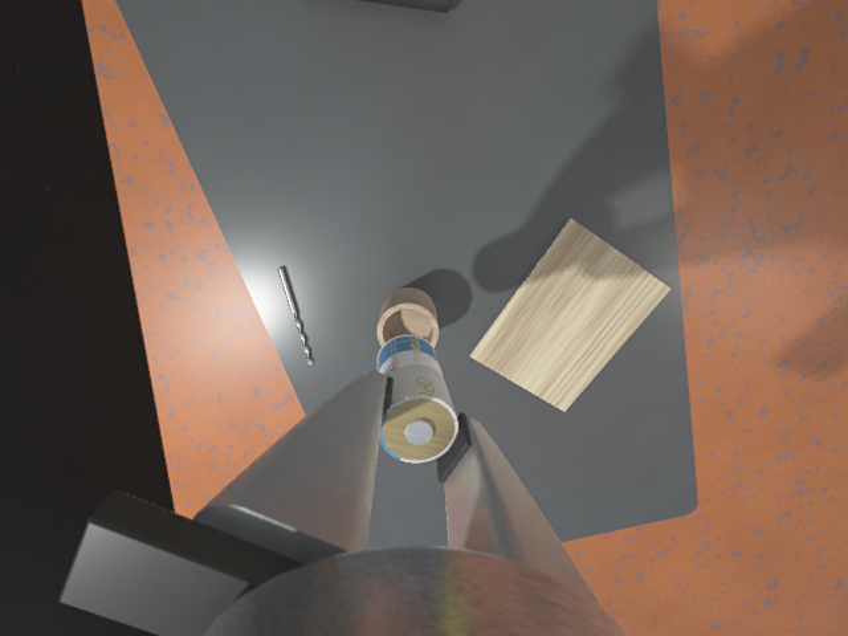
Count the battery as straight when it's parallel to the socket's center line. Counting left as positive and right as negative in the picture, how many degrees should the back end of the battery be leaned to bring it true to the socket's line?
6°

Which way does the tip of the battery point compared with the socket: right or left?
Left

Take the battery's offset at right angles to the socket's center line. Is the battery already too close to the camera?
Yes

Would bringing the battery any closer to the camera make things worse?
Yes
